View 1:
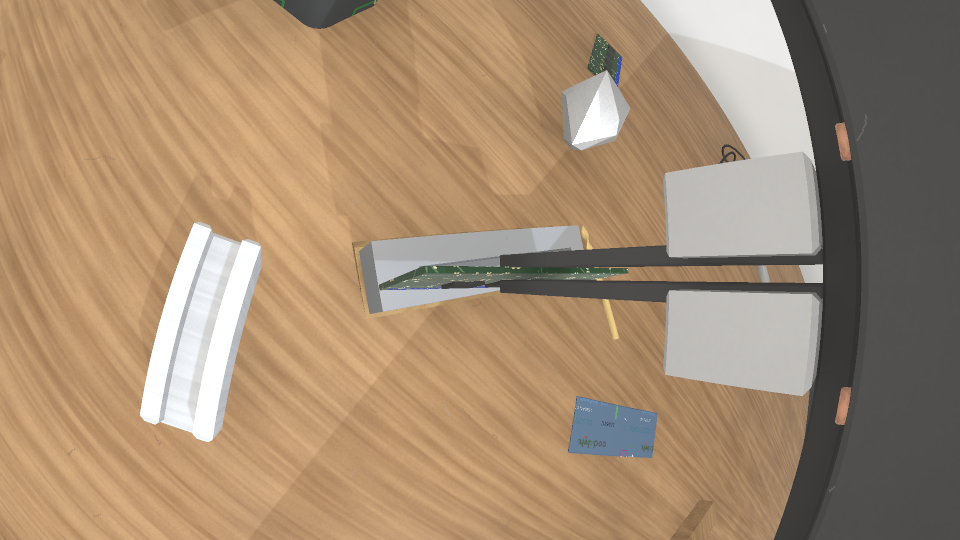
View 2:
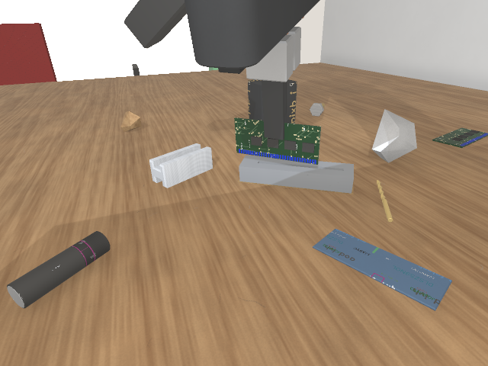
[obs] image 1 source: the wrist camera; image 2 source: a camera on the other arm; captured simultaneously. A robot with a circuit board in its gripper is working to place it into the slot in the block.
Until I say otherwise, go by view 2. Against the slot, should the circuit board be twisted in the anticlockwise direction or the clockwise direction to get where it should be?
anticlockwise

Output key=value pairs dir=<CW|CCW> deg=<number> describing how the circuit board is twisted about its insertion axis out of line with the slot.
dir=CW deg=7.2

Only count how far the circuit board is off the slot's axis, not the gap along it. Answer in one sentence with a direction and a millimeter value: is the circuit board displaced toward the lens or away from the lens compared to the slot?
It is displaced 5.1 mm toward the lens.

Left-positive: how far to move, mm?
-19.6 mm
